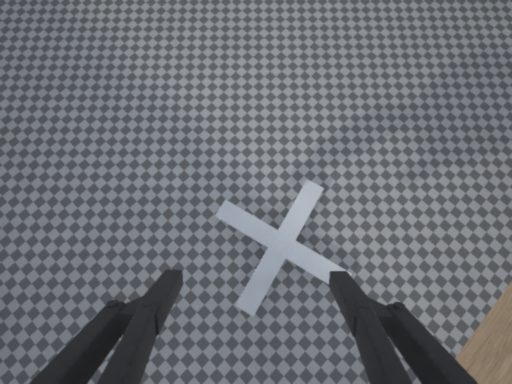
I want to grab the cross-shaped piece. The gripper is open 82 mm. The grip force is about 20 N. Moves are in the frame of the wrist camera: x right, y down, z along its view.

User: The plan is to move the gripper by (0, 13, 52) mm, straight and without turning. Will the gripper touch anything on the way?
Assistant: No
